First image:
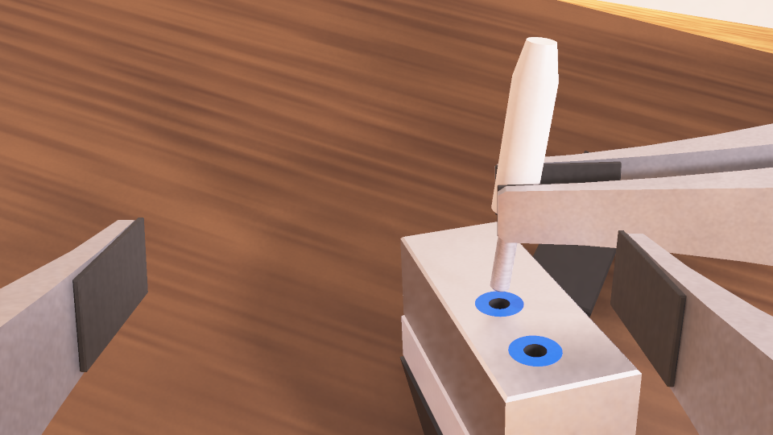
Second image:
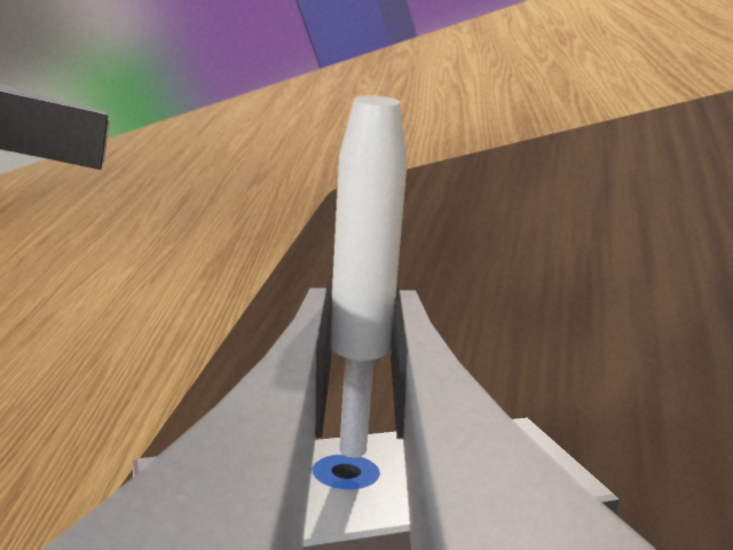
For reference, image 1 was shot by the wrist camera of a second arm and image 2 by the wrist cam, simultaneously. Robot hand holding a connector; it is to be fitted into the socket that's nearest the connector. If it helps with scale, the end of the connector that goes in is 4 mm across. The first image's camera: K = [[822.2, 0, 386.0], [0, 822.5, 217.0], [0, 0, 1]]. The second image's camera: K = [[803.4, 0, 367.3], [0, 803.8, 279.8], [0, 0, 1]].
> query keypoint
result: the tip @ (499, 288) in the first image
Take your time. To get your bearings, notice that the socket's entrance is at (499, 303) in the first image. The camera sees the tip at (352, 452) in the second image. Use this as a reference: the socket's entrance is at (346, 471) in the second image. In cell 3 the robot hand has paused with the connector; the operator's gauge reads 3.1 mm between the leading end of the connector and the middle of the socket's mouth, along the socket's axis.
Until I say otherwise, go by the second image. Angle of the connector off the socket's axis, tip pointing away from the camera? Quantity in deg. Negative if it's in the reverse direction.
8

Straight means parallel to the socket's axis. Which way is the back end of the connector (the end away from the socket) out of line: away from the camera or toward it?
Toward it
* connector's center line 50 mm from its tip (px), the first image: (540, 48)
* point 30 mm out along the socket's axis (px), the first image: (501, 168)
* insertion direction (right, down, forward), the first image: [0.05, 0.90, 0.43]
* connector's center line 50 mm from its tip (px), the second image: (376, 111)
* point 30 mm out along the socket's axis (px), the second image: (359, 276)
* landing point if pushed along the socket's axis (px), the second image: (351, 471)
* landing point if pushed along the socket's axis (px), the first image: (499, 301)
